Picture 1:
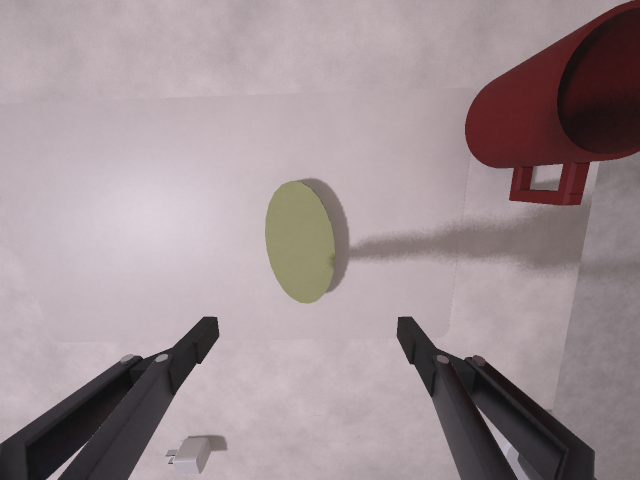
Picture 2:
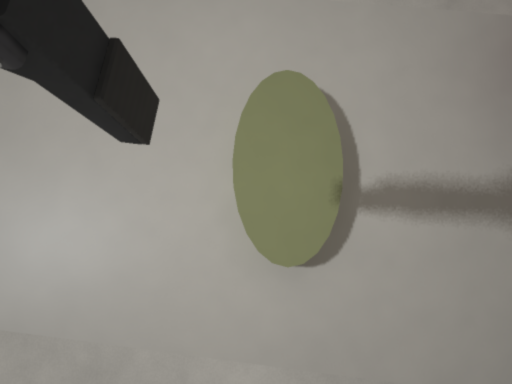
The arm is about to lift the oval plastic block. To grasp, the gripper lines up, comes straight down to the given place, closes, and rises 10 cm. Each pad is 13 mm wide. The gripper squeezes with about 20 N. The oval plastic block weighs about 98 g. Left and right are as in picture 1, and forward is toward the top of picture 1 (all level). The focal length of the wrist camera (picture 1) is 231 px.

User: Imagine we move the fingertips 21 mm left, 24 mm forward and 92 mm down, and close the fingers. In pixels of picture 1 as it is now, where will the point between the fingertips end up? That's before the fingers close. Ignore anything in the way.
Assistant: (291, 245)

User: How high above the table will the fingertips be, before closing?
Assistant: 15 mm

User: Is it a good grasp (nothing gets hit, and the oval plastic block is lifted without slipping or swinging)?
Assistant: Yes.
